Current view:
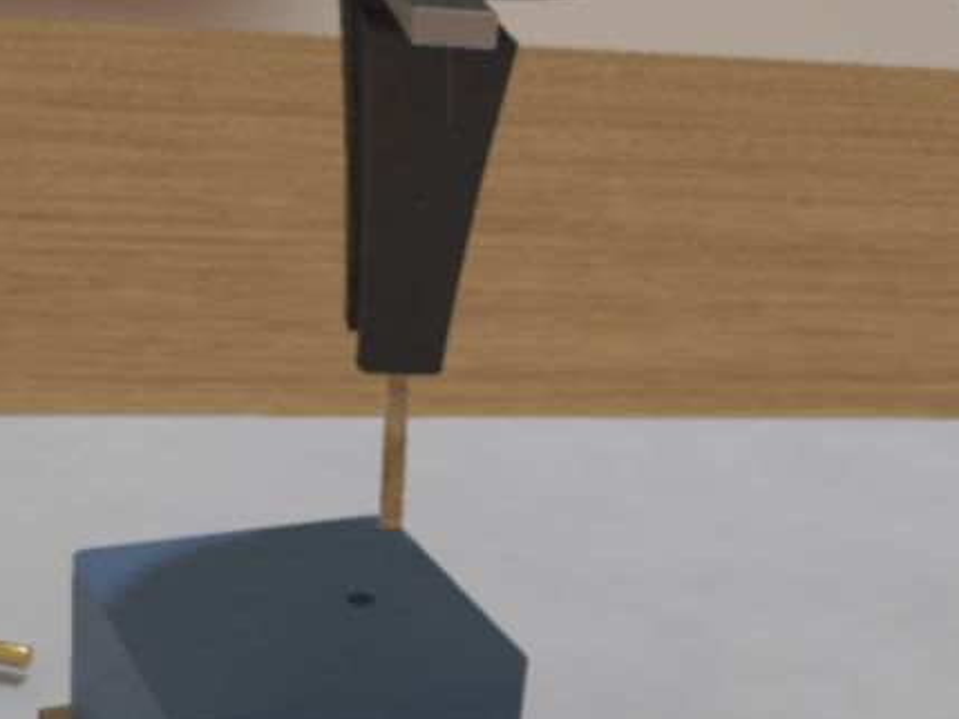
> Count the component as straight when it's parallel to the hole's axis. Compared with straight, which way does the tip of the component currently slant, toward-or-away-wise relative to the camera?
Toward the camera
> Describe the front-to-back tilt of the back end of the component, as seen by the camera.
Leaning away from the camera
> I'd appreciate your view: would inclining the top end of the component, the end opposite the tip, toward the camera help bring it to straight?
Yes
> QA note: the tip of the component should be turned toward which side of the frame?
Left
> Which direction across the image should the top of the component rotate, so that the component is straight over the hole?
Right
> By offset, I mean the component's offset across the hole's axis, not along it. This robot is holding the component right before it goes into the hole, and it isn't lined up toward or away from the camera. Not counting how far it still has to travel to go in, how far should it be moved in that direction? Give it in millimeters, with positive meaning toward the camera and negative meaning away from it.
+8.1 mm
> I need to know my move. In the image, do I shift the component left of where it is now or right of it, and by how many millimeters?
Left of it, 4.5 mm
